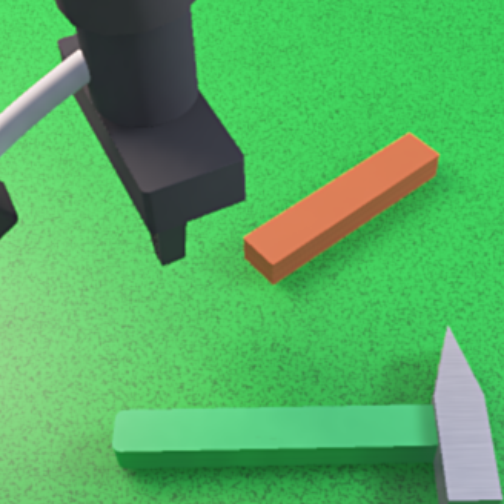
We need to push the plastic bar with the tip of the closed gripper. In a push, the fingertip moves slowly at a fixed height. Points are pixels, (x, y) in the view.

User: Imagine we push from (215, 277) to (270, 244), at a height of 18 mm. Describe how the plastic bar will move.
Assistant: It slides along with almost no turn.
